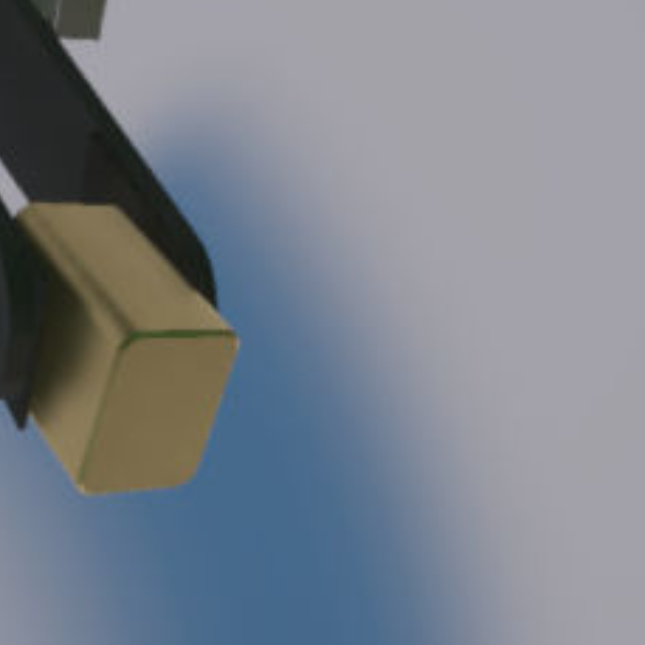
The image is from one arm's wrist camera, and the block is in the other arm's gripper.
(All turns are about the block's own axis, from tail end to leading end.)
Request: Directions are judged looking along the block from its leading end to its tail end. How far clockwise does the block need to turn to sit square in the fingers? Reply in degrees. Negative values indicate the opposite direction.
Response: -6
